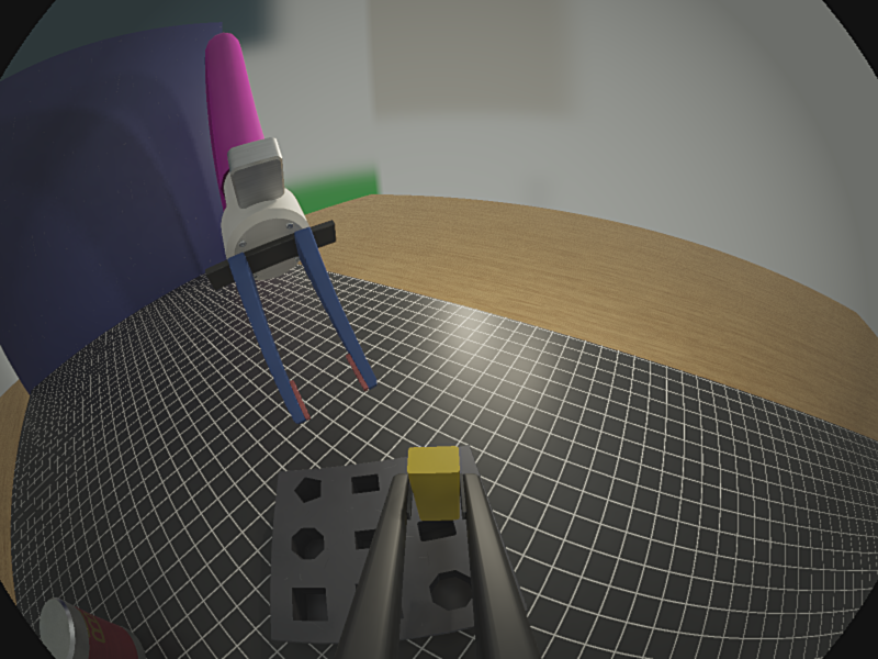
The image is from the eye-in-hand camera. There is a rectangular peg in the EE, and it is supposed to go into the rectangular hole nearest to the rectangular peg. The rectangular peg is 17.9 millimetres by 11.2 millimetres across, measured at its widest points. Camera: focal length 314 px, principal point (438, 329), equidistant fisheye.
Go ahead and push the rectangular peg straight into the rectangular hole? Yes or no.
No. Twist the rectangular peg 12 deg counterclockwise, as seen from its tail end. Shift the rectangular peg 2.6 mm left and 1.7 mm to the near side. Then slide it straight in.

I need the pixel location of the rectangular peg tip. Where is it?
(439, 509)

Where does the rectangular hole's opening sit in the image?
(436, 528)

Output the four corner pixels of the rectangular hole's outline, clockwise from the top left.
(416, 521), (451, 514), (457, 534), (420, 542)

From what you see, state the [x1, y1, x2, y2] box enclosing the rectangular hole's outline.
[416, 514, 457, 542]

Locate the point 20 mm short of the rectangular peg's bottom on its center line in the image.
(437, 490)

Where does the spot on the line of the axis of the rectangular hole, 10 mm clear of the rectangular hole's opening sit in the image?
(435, 521)

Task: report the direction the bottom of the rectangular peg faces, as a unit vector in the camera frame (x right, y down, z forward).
[0.05, 0.83, 0.55]

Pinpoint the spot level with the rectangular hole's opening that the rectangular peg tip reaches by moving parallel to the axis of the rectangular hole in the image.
(441, 525)
